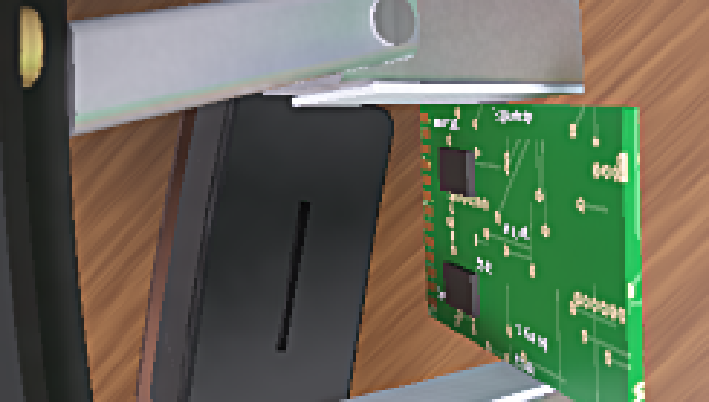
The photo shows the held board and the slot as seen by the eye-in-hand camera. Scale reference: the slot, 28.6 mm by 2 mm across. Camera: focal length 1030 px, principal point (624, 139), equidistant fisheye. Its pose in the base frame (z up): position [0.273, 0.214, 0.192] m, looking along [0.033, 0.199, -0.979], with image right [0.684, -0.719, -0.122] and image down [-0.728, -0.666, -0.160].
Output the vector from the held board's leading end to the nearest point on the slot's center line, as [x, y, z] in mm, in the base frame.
[-13.0, -6.7, 1.5]
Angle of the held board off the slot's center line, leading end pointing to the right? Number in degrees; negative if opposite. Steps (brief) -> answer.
Leading end at (428, 209)
50 mm back along its center line: (612, 267)
If it were straight, that would be at (619, 219)
The difference has a component of 6.5 px to the left
At about 9.87 px/mm, that's 6.5 / 9.87 = 0.7 mm
Its back end leans asin(0.7 / 50) = 1° that way, so its leading end points to the right
Final answer: 1
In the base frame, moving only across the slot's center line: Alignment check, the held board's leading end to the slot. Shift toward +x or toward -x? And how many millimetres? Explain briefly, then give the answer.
Move to the right ≈ -4.9 mm, along [0.59, -0.54, -0.61]
Move toward the bottom of the picture ≈ 13.8 mm, along [-0.73, -0.68, -0.11]
x: -4.9 × 0.59 + 13.8 × -0.73 = -13.0 mm
Final answer: 13.0 mm -x
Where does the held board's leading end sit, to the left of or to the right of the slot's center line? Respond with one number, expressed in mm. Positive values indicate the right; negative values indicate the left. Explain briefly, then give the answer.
Leading end at (428, 209), slot at (292, 276)
Gap along the axis ≈ 63.1 mm
Pushed straight in, it lands at (317, 202)
Its miss has a component of 25.3 px to the right
Scale that way ≈ 5.12 px/mm
Offset = 25.3 / 5.12 = 4.9 mm
Final answer: 4.9
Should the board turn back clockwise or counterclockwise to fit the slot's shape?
clockwise
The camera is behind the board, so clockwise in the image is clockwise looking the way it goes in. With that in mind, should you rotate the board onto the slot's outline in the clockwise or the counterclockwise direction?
Rotate it in the clockwise direction.
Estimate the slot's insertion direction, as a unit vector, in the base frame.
[-0.35, 0.51, -0.79]
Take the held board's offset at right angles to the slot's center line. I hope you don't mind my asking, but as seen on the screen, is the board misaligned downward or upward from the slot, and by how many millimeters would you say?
Upward, 13.8 mm
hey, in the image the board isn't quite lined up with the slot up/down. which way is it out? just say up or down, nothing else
up
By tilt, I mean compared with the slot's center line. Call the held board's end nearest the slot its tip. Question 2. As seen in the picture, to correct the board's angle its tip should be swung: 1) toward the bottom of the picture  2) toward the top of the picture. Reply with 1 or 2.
1
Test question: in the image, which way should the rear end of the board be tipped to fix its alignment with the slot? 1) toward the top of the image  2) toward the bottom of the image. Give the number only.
1
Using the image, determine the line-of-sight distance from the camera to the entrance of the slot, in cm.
19.6 cm
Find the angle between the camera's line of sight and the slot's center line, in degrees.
13
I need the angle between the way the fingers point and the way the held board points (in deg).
68
